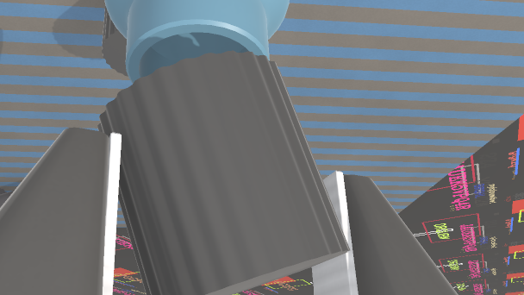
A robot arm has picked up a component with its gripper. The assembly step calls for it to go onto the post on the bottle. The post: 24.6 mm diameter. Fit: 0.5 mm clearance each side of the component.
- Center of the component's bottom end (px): (191, 107)
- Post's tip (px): (198, 73)
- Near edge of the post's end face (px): (198, 24)
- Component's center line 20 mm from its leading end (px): (229, 219)
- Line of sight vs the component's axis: 65.9°
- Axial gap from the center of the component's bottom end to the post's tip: 7 mm
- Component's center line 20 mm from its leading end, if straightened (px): (191, 220)
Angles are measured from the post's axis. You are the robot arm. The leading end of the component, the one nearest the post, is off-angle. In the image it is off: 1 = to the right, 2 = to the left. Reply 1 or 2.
2
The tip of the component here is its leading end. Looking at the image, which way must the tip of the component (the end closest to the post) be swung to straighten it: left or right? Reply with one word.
right
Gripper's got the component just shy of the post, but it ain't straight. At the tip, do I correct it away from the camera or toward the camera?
Away
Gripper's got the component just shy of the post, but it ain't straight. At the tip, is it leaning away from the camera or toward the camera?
Toward
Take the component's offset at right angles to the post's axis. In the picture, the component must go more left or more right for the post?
More right
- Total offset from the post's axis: 1 mm
